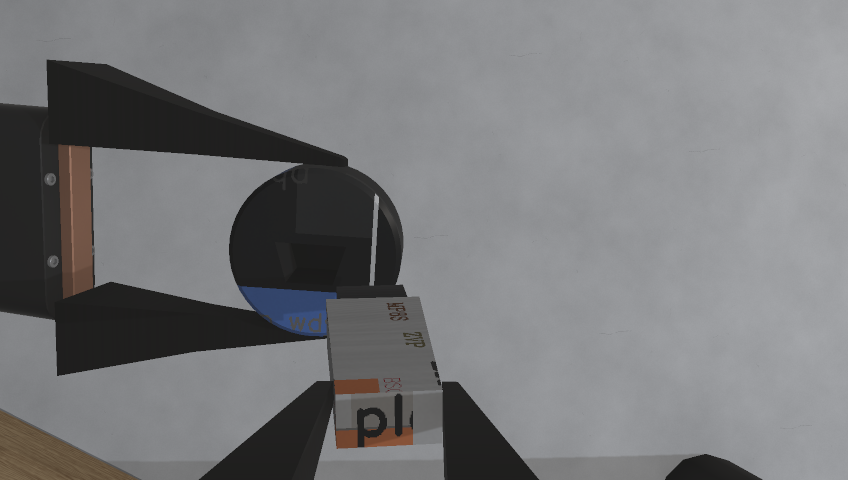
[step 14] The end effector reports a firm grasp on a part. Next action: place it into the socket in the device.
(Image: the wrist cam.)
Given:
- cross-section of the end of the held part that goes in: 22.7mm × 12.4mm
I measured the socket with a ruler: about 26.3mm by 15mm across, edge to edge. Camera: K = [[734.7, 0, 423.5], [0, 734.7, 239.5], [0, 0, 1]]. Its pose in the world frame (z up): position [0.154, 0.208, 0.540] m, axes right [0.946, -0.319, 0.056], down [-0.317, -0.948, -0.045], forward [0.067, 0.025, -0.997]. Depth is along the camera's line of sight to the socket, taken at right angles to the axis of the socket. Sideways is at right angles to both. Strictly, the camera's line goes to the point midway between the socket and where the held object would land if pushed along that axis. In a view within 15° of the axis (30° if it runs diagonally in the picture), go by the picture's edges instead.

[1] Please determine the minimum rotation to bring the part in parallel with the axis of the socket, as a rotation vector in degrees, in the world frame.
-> [-1, -7, -2]
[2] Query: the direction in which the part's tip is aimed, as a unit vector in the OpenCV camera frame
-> [-0.12, -0.17, 0.98]
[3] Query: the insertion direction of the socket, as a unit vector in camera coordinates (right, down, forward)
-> [0.01, -0.20, 0.98]
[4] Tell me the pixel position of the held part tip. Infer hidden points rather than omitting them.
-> (369, 302)
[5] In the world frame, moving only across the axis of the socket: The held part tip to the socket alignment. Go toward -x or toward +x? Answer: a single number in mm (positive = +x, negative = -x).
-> -19.9
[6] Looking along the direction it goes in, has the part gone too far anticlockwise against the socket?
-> Yes
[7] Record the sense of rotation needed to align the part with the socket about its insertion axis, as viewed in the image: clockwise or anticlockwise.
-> clockwise
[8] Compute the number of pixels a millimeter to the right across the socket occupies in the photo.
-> 2.7
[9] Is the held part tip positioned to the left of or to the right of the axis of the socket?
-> right
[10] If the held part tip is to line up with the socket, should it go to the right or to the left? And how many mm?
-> 25.1 mm left
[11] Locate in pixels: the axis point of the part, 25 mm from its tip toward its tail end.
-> (373, 323)
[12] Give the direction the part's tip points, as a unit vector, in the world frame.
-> [0.01, 0.23, -0.97]
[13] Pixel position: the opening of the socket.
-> (309, 264)
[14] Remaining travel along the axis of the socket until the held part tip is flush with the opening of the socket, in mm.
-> 20.4 mm
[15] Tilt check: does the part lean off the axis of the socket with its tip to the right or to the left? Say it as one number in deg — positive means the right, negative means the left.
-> -5.7
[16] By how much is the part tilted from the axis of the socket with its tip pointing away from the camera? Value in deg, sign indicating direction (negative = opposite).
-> 4.3
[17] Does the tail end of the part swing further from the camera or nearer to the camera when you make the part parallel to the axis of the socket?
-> further
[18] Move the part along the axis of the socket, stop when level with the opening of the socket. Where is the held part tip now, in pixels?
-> (374, 286)
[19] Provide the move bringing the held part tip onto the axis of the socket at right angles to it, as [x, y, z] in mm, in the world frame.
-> [-19.9, 15.5, 0.6]
